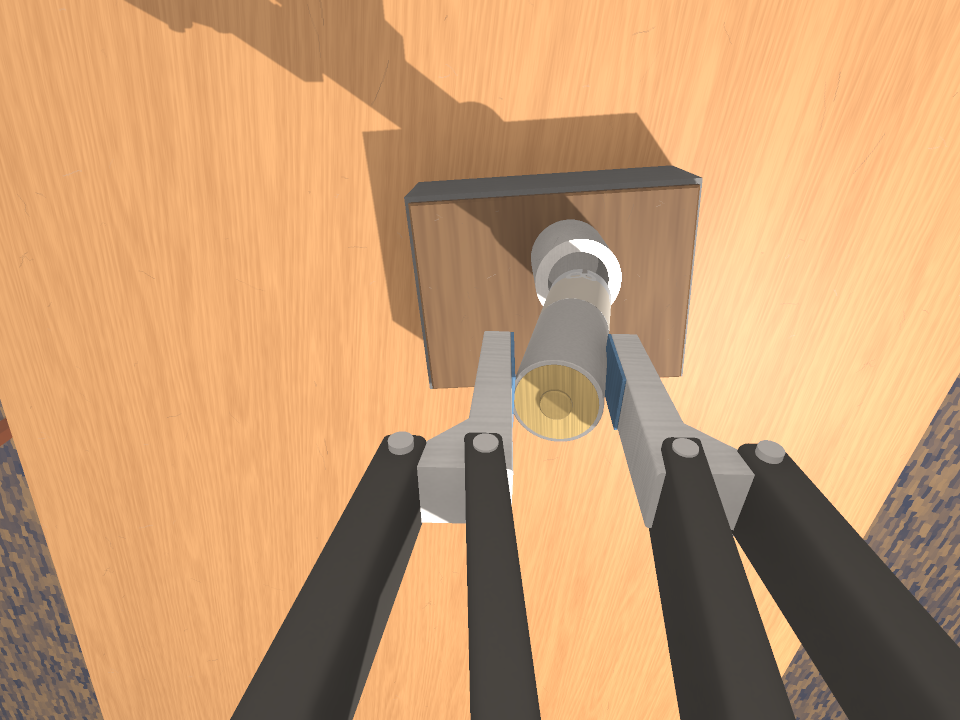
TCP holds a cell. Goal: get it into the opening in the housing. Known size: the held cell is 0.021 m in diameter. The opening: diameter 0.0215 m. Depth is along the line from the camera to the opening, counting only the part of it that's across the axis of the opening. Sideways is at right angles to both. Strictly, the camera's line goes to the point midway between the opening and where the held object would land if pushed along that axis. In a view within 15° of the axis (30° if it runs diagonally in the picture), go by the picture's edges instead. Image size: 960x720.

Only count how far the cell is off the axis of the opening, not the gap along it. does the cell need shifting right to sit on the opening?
yes

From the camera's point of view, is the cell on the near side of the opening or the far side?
The far side.

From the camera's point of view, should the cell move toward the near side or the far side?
Toward the near side.

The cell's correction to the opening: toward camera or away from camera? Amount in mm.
Toward camera, 2.1 mm.

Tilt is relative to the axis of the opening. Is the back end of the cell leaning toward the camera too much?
Yes

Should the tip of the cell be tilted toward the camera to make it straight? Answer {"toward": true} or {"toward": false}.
{"toward": true}

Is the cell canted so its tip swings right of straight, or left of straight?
Right

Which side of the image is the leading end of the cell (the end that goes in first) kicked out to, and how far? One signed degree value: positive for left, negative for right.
-11°
